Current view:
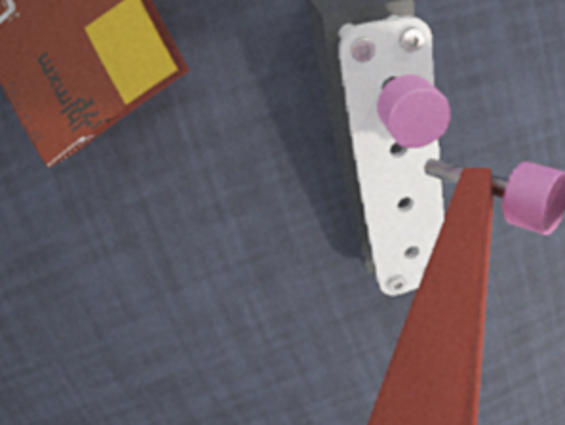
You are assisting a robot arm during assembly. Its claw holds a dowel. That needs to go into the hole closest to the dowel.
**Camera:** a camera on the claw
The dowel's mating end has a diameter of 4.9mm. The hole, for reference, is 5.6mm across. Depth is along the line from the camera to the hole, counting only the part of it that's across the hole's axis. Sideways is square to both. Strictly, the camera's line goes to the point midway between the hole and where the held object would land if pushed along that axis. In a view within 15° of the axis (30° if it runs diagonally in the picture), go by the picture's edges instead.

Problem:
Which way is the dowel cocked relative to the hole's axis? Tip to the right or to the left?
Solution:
left
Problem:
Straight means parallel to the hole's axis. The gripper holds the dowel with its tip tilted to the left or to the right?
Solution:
The tip is tilted to the left.
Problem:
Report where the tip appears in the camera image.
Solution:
(427, 166)
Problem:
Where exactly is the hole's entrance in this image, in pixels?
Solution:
(398, 149)
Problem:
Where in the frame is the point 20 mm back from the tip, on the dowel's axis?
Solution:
(492, 185)
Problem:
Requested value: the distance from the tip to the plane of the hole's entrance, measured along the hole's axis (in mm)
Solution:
12.6
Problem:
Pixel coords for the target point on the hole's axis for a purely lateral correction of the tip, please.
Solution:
(414, 171)
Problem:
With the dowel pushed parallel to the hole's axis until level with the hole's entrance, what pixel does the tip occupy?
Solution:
(411, 145)
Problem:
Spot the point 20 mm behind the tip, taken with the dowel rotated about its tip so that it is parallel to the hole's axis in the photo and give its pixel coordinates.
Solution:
(457, 206)
